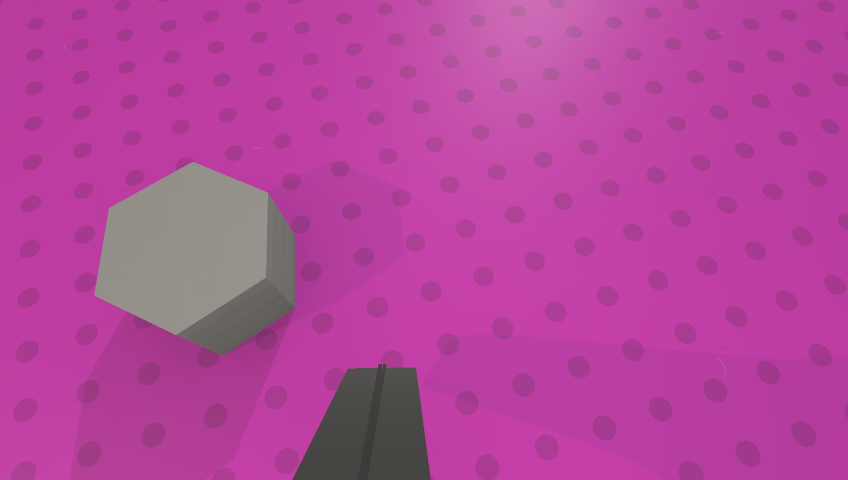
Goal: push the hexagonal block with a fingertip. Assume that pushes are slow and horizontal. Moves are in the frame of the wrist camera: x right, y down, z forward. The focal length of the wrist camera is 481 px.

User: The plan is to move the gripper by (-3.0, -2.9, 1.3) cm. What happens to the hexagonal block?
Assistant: It slides, and turns counterclockwise by about 15° (seen from above).

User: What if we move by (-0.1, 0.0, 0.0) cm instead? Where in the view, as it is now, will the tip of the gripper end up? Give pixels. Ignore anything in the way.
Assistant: (379, 386)

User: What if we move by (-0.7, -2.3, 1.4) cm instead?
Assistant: (362, 282)
